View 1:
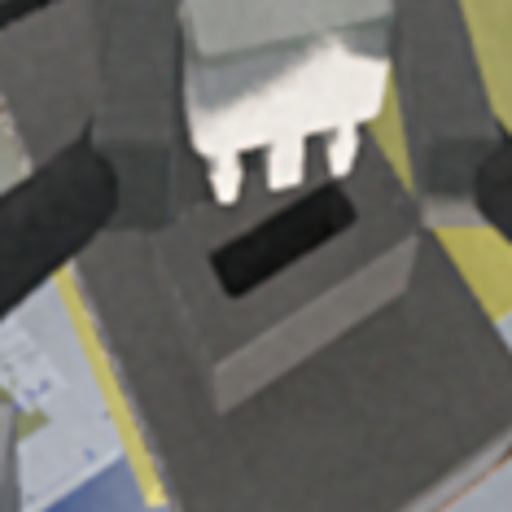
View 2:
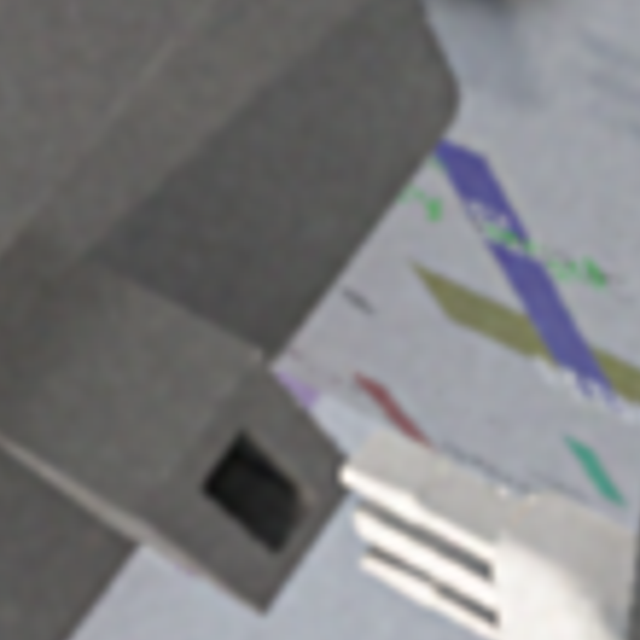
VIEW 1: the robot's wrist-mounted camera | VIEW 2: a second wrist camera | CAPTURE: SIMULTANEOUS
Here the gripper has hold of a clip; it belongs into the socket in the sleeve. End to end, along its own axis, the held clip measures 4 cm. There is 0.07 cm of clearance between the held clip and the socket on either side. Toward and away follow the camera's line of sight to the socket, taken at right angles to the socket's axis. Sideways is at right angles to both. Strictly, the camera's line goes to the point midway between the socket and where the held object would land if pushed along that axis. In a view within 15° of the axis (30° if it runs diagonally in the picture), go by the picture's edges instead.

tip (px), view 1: (278, 164)
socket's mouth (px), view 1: (283, 235)
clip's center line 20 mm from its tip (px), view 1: (283, 92)
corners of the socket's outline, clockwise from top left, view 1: (202, 250), (332, 169), (362, 219), (230, 305)
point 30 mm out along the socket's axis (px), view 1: (287, 142)
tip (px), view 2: (372, 498)
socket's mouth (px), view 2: (262, 493)
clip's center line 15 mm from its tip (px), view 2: (500, 567)
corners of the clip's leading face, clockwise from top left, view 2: (381, 425), (400, 523), (364, 566), (341, 469)
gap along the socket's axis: 0.0089 m
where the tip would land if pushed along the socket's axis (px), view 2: (302, 458)
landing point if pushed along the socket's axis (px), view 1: (278, 190)
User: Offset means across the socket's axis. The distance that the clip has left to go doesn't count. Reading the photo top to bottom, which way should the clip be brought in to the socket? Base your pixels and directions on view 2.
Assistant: Toward the bottom
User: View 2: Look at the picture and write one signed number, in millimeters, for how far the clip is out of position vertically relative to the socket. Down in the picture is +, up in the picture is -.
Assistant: -4.8 mm
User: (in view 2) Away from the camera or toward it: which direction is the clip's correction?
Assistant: Toward the camera.
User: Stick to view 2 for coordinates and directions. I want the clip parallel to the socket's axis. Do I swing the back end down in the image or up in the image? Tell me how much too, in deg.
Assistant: down, 1°
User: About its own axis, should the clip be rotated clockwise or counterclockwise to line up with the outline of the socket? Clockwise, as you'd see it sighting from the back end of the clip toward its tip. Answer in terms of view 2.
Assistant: counterclockwise
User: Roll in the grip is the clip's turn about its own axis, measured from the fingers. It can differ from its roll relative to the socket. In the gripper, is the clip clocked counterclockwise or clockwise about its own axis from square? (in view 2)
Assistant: counterclockwise
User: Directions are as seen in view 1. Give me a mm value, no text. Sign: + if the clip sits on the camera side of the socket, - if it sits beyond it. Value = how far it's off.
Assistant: -5.5
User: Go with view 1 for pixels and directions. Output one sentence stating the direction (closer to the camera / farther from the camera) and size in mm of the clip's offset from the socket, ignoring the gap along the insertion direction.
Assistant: The clip is 5.5 mm farther from the camera.
